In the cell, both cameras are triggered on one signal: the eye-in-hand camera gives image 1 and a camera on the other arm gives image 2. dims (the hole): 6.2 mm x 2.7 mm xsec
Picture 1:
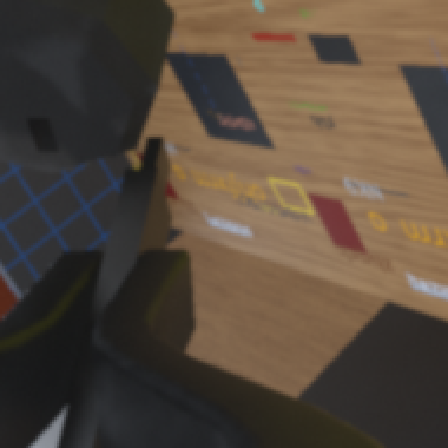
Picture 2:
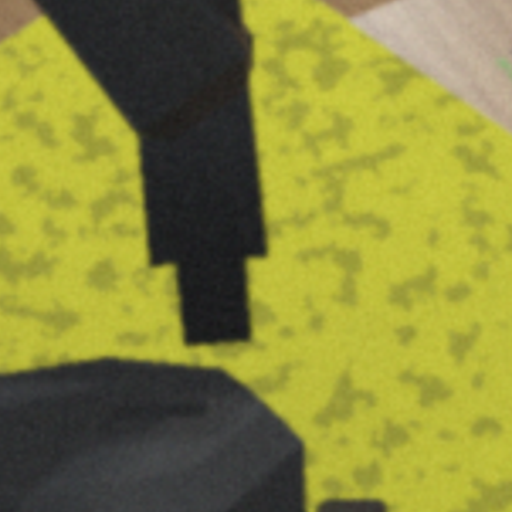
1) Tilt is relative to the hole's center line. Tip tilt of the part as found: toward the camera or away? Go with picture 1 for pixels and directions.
As found, the tip is tilted 2° away from the camera.

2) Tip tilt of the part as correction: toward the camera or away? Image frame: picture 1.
As correction, the tip should be tilted 2° toward the camera.

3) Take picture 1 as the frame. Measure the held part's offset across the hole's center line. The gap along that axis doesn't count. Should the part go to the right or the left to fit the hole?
It should go to the left.

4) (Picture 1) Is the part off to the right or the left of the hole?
It's off to the right.
